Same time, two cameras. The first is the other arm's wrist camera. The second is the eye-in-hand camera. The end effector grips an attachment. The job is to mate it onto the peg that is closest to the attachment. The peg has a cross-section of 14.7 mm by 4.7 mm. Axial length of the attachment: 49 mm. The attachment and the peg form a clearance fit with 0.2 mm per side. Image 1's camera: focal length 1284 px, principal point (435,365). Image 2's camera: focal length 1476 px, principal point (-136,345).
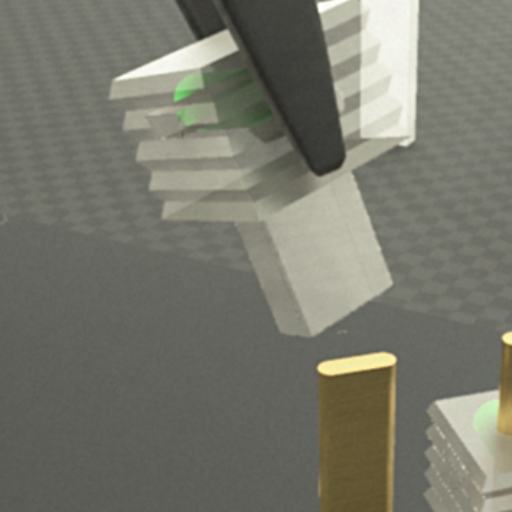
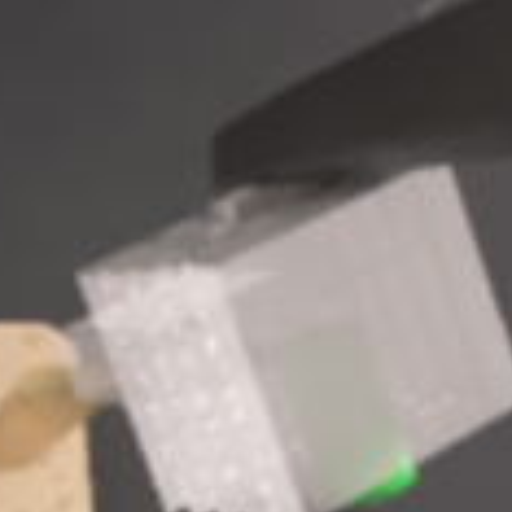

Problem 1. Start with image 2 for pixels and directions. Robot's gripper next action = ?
Swing the attachment's top 17.2° to the left and 12.3° toward the top of the picture, pivoting on its lower end. Roll it 23.4° clockwise, as seen from its top. Shift the attachment 4.4 mm to the left and 3.1 mm toward the bottom of the picture. Then guide it straight on.

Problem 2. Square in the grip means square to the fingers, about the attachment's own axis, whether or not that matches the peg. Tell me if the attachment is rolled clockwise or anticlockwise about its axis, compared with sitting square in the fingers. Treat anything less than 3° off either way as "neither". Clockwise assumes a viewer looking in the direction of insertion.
anticlockwise

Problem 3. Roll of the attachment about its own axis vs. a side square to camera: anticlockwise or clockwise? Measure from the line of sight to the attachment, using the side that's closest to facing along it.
anticlockwise
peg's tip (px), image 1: (357,363)
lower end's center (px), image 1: (337,309)
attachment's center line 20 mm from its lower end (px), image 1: (296,204)
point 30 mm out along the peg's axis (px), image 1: (357,212)
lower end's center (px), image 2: (125,338)
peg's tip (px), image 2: (72,381)
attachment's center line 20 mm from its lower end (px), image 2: (213,337)
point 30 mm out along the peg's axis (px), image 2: (124,331)
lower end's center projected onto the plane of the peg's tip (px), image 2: (102,360)
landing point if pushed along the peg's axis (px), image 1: (338,375)

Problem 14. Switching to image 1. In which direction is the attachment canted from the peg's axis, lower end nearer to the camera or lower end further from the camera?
nearer

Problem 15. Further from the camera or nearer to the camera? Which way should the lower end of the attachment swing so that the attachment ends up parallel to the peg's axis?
further
